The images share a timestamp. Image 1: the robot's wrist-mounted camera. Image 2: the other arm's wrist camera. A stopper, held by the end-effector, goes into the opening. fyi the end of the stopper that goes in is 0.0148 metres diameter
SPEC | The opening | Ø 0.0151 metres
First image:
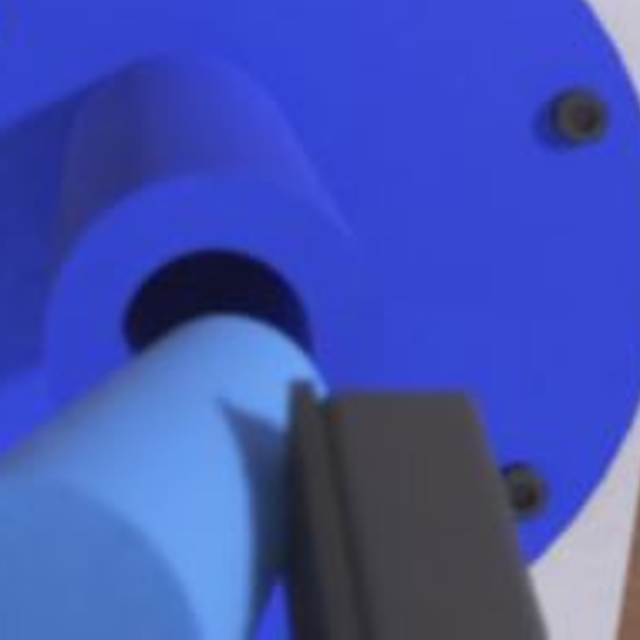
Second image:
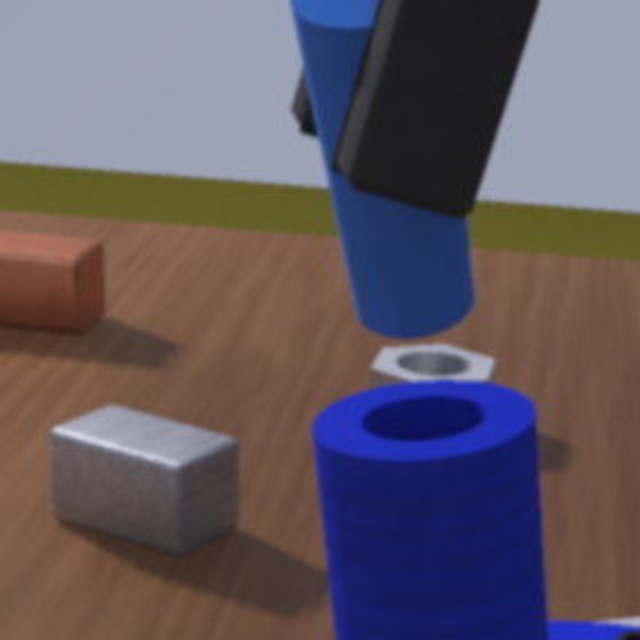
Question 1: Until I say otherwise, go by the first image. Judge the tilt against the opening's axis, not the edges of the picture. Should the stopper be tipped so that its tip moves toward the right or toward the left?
Its tip should move toward the left.

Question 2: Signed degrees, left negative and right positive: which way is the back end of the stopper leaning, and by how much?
-16°

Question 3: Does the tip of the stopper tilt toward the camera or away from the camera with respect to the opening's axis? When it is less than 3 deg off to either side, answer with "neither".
away
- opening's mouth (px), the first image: [215, 345]
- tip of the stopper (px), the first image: [230, 421]
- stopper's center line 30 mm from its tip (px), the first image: [93, 592]
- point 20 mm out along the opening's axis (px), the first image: [237, 458]
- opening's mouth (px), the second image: [423, 417]
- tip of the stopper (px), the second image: [415, 303]
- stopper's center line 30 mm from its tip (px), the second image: [378, 66]
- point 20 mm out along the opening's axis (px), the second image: [409, 253]
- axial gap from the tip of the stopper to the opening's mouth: 14 mm
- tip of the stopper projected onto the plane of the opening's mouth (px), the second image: [424, 417]
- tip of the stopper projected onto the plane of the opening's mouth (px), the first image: [215, 346]

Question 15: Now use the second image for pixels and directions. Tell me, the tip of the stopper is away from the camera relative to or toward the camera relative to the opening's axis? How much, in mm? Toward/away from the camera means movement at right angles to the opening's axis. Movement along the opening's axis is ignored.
0 mm
